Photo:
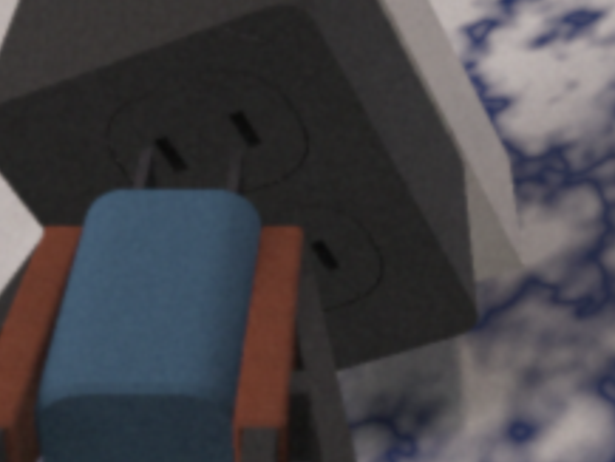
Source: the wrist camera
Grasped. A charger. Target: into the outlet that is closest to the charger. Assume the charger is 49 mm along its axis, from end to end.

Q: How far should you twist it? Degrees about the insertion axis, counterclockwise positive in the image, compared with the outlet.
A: +23.3
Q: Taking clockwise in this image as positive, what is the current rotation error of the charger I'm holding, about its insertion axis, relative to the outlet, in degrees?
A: +23.3°
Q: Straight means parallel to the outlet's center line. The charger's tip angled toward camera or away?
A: away
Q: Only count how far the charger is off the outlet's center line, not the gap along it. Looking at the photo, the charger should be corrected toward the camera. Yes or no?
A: No
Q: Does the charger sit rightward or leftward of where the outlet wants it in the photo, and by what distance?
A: Leftward, 1.5 mm
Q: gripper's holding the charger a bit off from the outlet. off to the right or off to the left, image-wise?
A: to the left
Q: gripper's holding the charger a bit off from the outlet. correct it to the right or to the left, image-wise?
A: to the right
